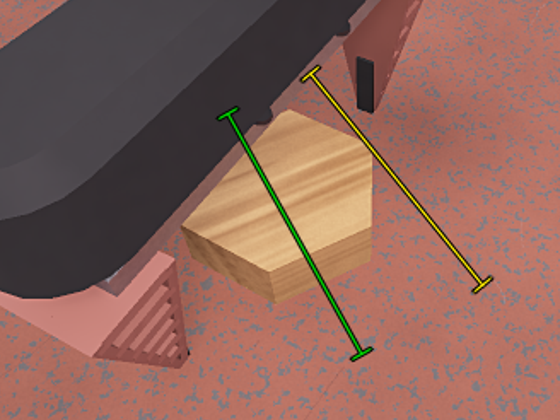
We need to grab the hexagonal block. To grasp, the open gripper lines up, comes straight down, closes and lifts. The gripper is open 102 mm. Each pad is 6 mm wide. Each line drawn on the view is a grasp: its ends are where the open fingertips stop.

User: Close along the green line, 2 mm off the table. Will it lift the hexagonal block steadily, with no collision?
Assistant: Yes.
